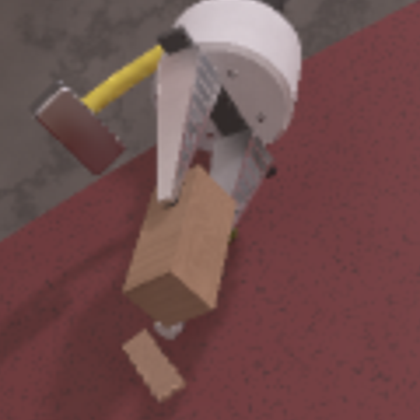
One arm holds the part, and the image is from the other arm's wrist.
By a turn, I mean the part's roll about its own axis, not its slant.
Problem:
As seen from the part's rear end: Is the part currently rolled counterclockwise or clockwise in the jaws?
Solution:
Clockwise

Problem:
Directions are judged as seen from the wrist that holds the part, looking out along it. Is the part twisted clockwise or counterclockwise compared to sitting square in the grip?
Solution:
Clockwise

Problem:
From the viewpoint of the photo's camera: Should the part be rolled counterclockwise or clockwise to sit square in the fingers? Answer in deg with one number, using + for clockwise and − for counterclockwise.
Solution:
10

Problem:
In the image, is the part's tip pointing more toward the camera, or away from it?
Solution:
Toward
